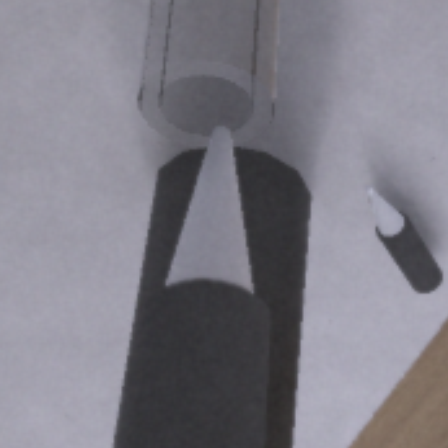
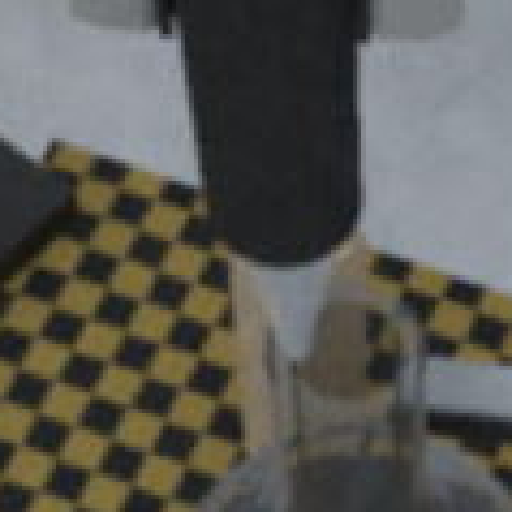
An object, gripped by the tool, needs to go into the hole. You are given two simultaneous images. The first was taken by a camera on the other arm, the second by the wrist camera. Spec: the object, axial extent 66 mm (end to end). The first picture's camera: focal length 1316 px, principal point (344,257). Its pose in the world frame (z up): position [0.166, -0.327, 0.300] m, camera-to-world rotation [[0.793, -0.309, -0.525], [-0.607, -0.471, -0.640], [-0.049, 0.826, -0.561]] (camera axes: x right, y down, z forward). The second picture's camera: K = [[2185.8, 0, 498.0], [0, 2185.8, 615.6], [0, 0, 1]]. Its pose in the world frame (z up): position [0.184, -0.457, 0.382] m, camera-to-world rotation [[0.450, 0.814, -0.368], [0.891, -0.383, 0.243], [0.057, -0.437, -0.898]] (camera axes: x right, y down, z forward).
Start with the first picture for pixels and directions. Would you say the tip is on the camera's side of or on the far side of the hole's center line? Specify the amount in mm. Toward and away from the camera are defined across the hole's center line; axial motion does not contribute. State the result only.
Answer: 4 mm to the far side
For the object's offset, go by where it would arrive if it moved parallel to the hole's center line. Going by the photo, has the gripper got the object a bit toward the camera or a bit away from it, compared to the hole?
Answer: A bit away from the camera, 4 mm.
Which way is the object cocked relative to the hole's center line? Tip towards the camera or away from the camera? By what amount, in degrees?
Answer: 0.0°
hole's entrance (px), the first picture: (206,106)
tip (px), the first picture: (221,131)
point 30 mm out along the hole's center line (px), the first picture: (187,325)
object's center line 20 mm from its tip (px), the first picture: (210,270)
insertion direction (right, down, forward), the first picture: [0.01, -0.83, 0.55]
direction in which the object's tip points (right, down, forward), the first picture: [0.01, -0.83, 0.55]
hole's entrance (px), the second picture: (345,350)
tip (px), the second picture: (297,353)
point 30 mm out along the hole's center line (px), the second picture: (336,169)
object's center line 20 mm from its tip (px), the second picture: (287,238)
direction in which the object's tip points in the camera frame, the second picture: [-0.04, 0.40, 0.91]
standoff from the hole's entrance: 0 mm
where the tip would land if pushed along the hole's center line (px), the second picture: (297,354)
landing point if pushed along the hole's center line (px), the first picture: (221,130)
